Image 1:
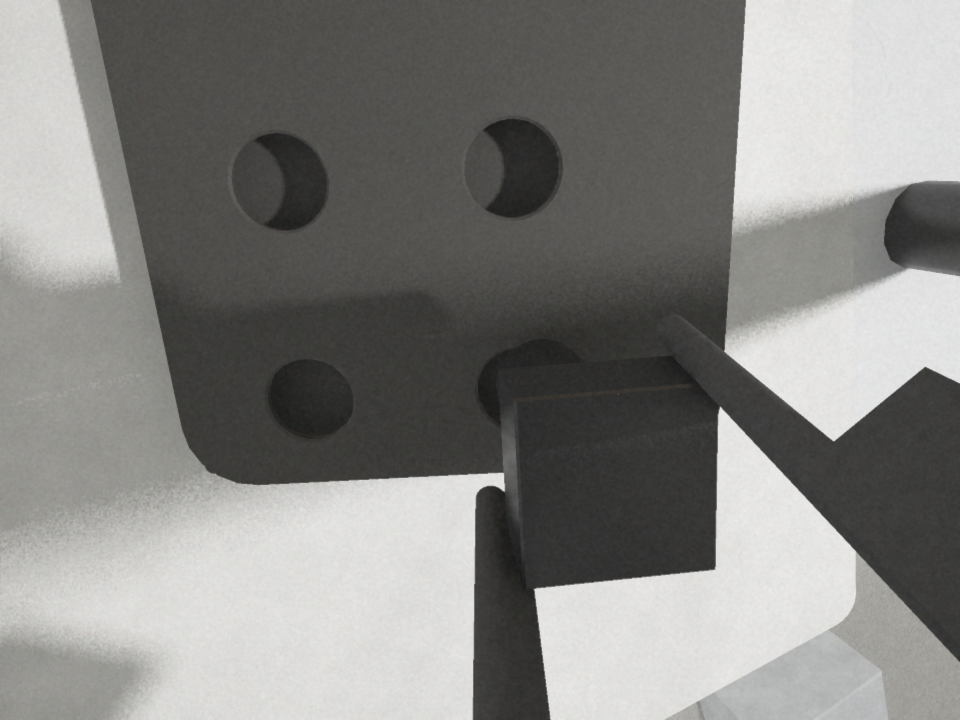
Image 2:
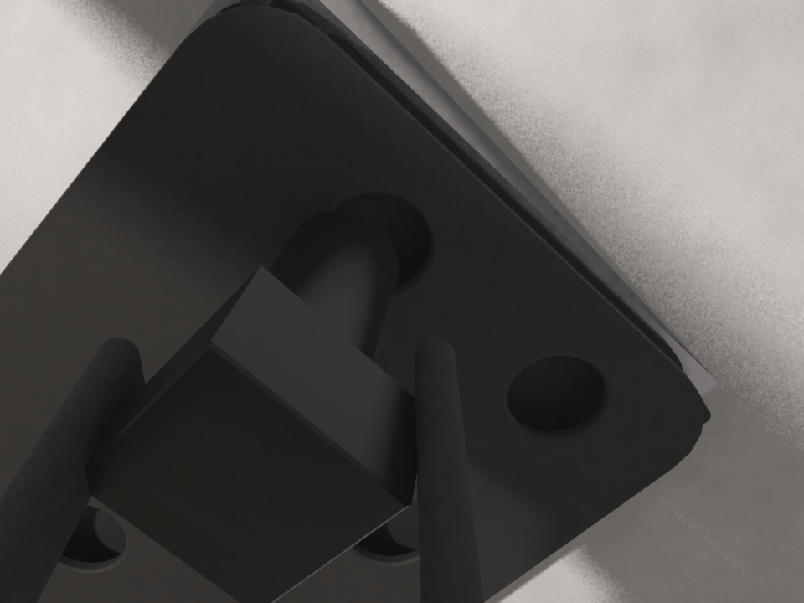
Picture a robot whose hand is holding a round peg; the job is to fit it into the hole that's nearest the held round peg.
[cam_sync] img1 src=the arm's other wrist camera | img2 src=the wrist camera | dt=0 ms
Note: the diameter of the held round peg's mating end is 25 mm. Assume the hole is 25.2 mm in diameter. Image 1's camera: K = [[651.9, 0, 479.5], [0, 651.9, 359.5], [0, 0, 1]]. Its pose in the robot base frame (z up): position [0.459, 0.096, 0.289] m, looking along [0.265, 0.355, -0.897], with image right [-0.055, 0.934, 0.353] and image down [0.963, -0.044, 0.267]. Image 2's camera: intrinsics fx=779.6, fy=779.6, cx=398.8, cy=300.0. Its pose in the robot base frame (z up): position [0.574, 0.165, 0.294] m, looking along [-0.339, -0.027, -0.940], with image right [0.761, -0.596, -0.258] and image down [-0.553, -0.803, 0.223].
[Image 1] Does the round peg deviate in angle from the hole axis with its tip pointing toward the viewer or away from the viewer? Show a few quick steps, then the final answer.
Tip at (541, 383)
50 mm back along its center line: (586, 444)
If it were straight, that would be at (563, 468)
The difference has a component of 18.0 px toward the viewer
At about 4.49 px/mm, that's 18.0 / 4.49 = 4.0 mm
Its rear end leans asin(4.0 / 50) = 5° that way, so its tip points away from the viewer
=> Away
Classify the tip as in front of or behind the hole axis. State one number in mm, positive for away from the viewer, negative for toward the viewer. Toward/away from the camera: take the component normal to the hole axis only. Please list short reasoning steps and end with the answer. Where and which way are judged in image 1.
Image 1: tip at (541, 383), hole at (520, 389)
Image 2: tip at (341, 264), hole at (376, 246)
Let g be the gap along the axis, d the offset away from image 1's camera, and s the offset to the right in image 1
s ≈ 6.0 mm
In image 1 it looks -0.7 mm out along the axis: 0.35 g + 0.93 d - 0.04 s = -0.7
In image 2 it looks 4.5 mm out along the axis: 0.41 g - 0.79 d - 0.45 s = 4.5
Solving: g = 9.6 mm, d = -4.1 mm
=> -4.1
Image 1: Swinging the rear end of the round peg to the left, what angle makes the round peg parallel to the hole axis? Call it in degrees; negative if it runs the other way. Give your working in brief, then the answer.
Tip at (541, 383)
50 mm back along its center line: (586, 444)
If it were straight, that would be at (563, 468)
The difference has a component of 27.1 px to the right
At about 5.01 px/mm, that's 27.1 / 5.01 = 5.4 mm
Its rear end leans asin(5.4 / 50) = 6° that way, so its tip points to the left
=> 6
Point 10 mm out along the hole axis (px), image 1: (522, 402)
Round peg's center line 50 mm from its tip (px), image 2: (280, 397)
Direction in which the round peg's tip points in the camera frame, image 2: [0.13, -0.47, 0.87]
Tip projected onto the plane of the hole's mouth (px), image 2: (344, 246)
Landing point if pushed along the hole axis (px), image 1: (538, 372)
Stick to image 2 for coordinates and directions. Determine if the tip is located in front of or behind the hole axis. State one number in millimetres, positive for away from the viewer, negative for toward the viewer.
1.0
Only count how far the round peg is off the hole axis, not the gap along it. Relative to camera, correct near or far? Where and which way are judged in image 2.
Near
